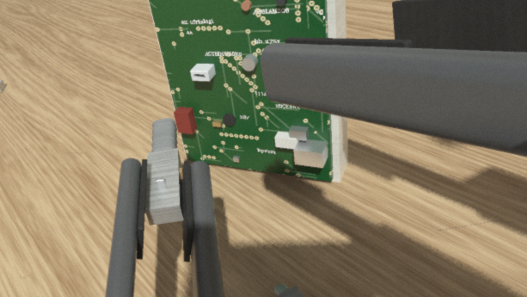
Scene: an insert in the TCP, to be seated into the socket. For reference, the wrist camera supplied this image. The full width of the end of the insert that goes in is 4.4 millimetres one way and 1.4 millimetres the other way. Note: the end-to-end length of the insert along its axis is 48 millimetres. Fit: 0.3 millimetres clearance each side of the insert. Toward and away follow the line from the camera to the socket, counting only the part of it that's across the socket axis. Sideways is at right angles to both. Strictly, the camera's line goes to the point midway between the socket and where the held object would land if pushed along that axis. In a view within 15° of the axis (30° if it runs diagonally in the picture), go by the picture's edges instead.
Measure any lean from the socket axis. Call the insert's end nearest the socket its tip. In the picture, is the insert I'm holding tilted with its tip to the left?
Yes

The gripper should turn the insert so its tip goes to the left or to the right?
So the tip goes to the right.

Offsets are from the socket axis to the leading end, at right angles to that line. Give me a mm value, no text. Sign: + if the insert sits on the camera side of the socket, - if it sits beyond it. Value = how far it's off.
-3.7

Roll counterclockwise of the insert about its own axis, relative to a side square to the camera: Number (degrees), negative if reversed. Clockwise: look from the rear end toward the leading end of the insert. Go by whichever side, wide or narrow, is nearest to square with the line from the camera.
12

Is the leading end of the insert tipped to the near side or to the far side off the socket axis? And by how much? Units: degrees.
19 degrees to the far side

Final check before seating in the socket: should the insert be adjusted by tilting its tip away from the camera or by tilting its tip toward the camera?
It should be adjusted by tilting its tip 19° toward the camera.
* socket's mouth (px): (199, 76)
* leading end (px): (164, 119)
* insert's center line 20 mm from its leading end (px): (164, 153)
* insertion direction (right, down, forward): [0.50, -0.57, 0.65]
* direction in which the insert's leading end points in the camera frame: [0.04, -0.59, 0.80]
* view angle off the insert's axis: 34 degrees
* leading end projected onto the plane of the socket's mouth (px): (196, 83)
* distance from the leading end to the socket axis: 3.8 mm
